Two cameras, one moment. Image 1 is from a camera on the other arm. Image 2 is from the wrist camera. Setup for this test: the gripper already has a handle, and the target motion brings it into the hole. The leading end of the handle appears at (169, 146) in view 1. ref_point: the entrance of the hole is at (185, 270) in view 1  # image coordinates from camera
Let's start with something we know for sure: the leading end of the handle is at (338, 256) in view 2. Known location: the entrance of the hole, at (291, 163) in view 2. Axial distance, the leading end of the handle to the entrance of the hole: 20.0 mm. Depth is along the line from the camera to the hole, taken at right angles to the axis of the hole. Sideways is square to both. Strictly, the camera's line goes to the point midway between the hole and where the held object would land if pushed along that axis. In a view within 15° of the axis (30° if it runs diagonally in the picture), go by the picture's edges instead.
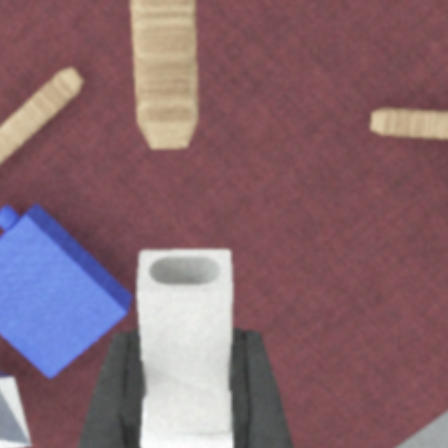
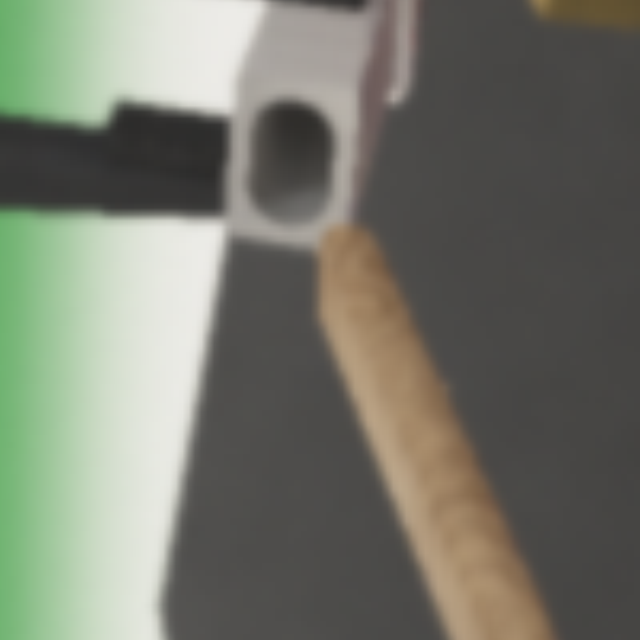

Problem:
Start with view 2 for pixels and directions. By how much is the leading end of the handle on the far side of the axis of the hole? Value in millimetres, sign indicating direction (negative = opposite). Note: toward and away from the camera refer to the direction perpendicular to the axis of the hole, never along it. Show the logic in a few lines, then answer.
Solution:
View 2: leading end at (338, 256), hole at (291, 163)
View 1: leading end at (169, 146), hole at (185, 270)
Let g be the gap along the axis, d the offset away from view 2's camera, and s the offset to the right in view 2
s ≈ 5.9 mm
In view 2 it looks 5.6 mm out along the axis: 0.44 g + 0.9 d - 0.02 s = 5.6
In view 1 it looks 19.5 mm out along the axis: 0.76 g - 0.15 d + 0.63 s = 19.5
Solving: g = 20.1 mm, d = -3.5 mm
Answer: -3.5

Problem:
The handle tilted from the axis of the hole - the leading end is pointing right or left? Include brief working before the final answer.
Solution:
Leading end at (338, 256)
50 mm back along its center line: (485, 597)
If it were straight, that would be at (238, 596)
The difference has a component of 235.5 px right
At about 15.25 px/mm, that's 235.5 / 15.25 = 15.4 mm
Its rear end leans asin(15.4 / 50) = 18° that way, so its leading end points left
Answer: left

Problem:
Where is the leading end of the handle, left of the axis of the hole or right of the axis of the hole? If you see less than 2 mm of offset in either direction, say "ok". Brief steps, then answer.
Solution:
Leading end at (338, 256), hole at (291, 163)
Gap along the axis ≈ 20.0 mm
Pushed straight in, it lands at (367, 153)
Its miss has a component of 70.0 px right
Scale that way ≈ 11.8 px/mm
Offset = 70.0 / 11.8 = 5.9 mm
Answer: right
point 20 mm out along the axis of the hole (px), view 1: (182, 169)
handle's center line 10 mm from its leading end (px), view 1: (166, 82)
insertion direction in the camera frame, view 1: [-0.01, 0.77, 0.63]
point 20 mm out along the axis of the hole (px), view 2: (255, 267)
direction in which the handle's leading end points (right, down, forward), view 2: [-0.34, -0.58, 0.74]
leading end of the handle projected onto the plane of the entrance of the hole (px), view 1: (172, 246)
